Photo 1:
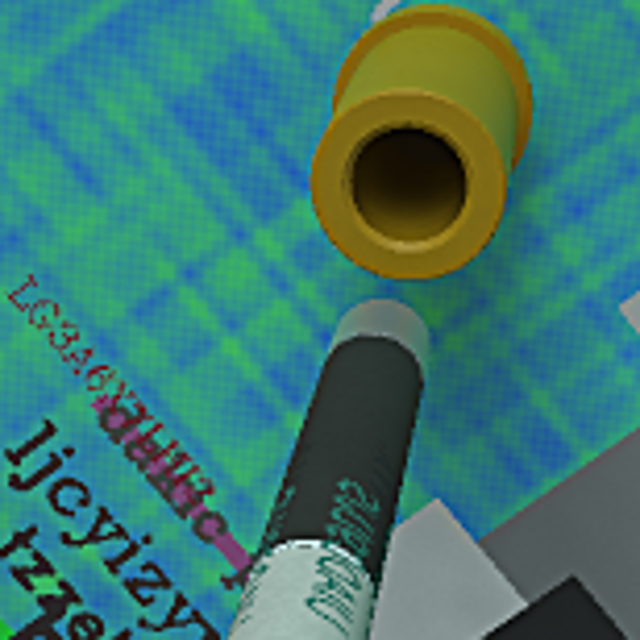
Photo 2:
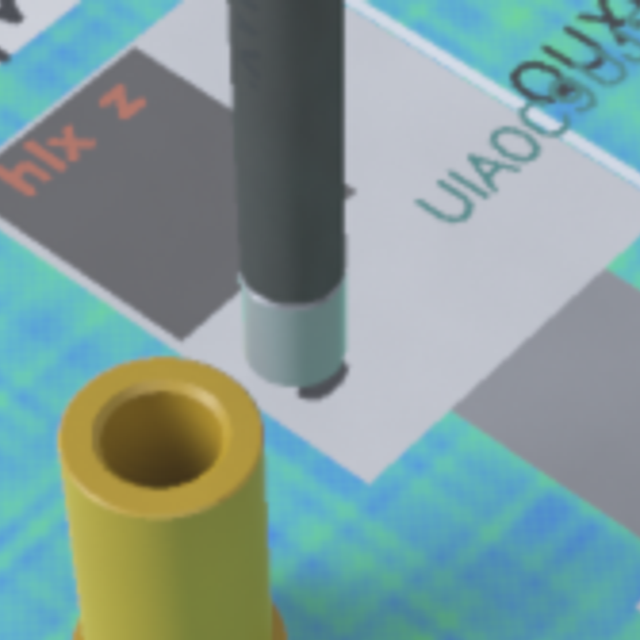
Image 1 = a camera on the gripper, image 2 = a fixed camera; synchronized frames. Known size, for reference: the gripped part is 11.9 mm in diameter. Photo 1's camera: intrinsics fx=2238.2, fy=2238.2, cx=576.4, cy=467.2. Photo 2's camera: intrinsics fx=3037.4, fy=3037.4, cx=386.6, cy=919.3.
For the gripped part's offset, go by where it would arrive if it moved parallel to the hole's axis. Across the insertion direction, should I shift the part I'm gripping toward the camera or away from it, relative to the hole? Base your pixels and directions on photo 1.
I should shift it toward the camera.
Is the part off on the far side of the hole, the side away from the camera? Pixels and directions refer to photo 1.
Yes
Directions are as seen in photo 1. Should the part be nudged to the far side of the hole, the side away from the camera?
No
